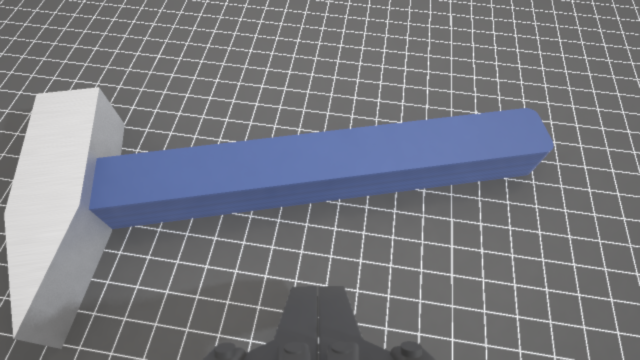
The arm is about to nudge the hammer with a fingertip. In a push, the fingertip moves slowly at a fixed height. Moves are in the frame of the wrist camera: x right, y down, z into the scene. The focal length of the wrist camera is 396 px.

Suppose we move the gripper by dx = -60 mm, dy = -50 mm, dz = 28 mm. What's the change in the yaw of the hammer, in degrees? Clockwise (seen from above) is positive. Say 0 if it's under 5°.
-26

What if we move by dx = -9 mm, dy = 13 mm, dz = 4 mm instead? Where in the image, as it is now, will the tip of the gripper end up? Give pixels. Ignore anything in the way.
[292, 339]

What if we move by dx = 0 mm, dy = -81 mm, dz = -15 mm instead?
[317, 57]
